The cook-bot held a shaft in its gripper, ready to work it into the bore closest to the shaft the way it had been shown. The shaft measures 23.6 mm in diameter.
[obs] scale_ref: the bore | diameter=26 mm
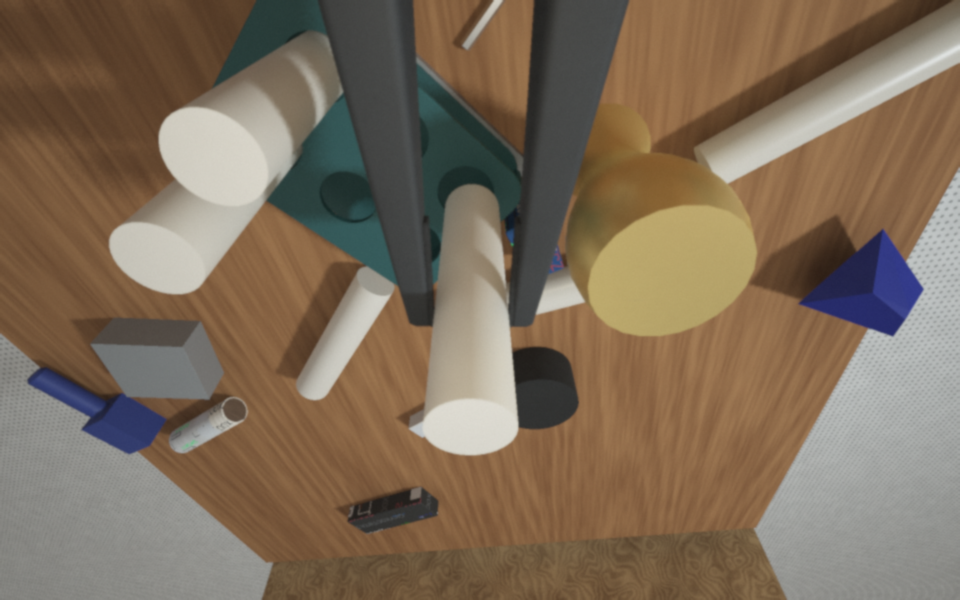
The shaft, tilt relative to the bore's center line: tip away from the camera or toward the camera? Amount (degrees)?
0°
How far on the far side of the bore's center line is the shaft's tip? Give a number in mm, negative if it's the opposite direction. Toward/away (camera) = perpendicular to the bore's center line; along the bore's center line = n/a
1.8
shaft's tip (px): (472, 209)
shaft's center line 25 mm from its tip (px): (471, 239)
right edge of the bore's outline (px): (494, 194)
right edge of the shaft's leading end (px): (498, 209)
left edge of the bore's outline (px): (437, 192)
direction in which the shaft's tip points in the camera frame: [-0.01, -0.64, 0.77]
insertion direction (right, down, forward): [-0.01, -0.64, 0.77]
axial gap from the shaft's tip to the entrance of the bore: 11.5 mm
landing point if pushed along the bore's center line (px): (472, 197)
